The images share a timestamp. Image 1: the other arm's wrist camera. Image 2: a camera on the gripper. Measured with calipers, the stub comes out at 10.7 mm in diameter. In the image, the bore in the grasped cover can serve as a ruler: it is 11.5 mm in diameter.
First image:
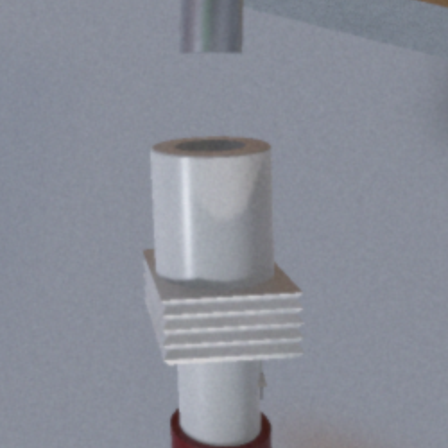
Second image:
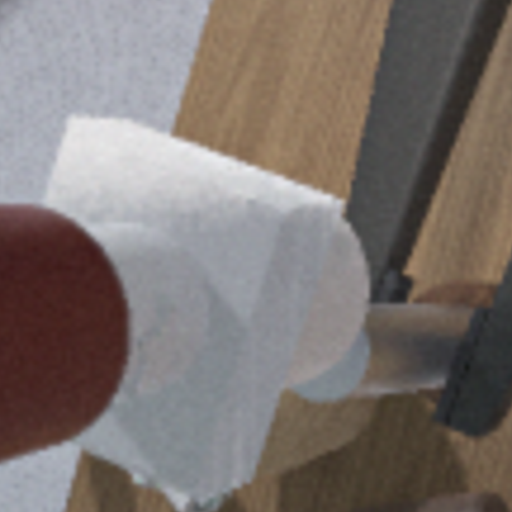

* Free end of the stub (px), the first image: [210, 53]
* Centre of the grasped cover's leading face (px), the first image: [209, 145]
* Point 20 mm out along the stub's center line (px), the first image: [208, 168]
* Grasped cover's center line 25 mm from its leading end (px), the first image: [215, 292]
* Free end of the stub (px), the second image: [321, 351]
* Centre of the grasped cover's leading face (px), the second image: [274, 285]
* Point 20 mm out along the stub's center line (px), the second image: [242, 355]
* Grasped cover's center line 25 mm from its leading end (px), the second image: [164, 303]
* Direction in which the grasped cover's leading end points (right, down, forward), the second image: [0.28, -0.10, 0.96]
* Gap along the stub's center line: 15.3 mm
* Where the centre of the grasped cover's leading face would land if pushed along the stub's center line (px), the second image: [333, 288]
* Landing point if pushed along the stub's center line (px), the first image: [211, 52]
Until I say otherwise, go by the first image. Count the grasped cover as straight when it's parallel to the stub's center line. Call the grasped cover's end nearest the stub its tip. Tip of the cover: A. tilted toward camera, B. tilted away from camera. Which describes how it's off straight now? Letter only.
A
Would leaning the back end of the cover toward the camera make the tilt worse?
No
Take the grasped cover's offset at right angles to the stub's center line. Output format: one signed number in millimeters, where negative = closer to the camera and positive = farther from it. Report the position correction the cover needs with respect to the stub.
6.8
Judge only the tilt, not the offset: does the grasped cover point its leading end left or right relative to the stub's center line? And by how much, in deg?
3 deg left
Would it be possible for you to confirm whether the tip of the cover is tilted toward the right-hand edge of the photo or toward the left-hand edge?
It is tilted toward the left-hand edge.
